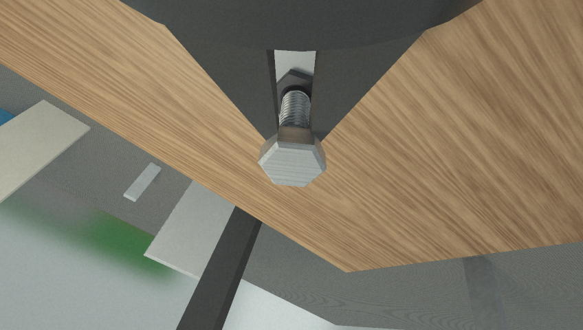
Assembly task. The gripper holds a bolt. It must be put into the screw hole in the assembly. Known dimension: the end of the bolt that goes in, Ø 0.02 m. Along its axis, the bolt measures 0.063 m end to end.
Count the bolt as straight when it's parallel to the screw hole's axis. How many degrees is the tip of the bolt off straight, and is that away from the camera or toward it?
7°, away from the camera
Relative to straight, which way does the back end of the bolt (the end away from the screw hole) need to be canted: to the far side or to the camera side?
Far side
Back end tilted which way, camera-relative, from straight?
Toward the camera.
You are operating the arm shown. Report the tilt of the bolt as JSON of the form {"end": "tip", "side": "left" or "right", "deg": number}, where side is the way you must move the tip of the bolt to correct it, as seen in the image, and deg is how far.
{"end": "tip", "side": "right", "deg": 10}
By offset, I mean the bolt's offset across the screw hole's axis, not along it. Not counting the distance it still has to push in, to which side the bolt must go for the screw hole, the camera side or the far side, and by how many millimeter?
To the far side, 1 mm.
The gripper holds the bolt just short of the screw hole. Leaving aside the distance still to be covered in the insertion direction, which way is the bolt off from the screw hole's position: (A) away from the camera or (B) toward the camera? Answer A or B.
B
